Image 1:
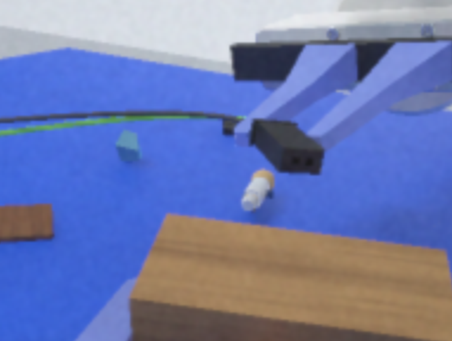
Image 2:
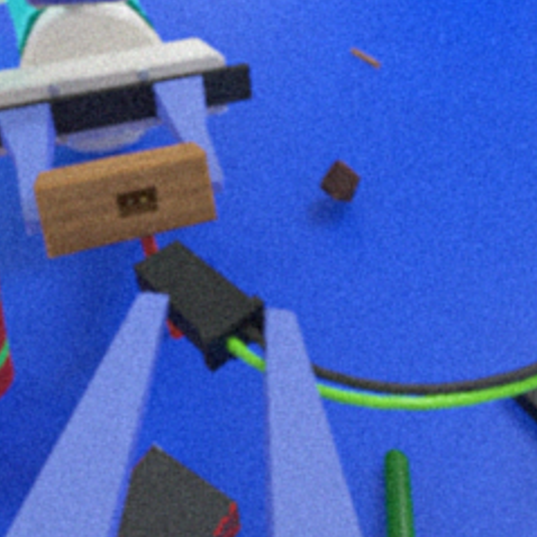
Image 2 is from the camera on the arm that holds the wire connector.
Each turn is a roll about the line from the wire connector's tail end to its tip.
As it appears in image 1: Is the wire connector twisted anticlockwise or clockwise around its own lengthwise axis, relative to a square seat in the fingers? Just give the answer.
clockwise
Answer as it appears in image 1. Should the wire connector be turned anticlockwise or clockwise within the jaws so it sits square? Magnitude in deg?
anticlockwise, 16°
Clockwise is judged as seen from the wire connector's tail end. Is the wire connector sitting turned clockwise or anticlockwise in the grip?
anticlockwise
